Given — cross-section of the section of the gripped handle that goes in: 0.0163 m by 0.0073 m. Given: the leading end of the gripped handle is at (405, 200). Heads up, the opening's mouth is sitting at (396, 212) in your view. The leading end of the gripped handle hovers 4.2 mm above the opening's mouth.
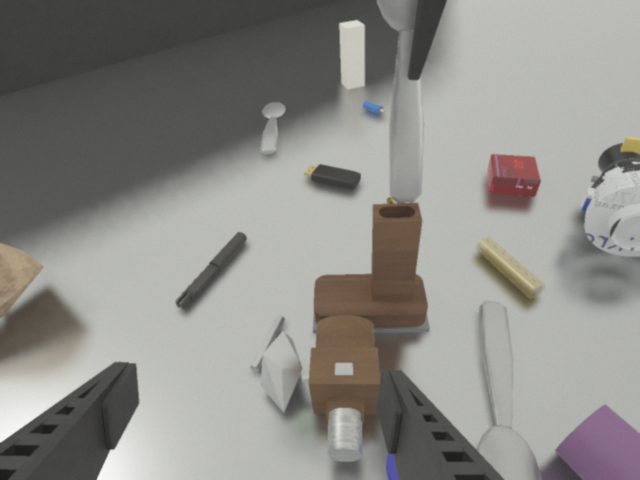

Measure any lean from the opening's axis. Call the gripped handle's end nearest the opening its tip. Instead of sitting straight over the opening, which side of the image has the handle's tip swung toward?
Right

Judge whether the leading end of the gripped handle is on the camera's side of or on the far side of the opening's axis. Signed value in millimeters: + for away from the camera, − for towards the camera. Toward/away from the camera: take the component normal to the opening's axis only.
4.2

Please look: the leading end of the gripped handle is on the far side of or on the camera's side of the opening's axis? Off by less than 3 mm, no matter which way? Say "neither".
far side

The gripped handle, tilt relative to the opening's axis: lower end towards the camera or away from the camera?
towards

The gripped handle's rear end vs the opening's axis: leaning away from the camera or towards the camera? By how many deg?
away, 13°
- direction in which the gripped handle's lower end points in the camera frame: [0.09, 0.87, 0.48]
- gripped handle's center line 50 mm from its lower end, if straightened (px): (413, 107)
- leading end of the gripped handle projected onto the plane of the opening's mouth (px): (404, 207)
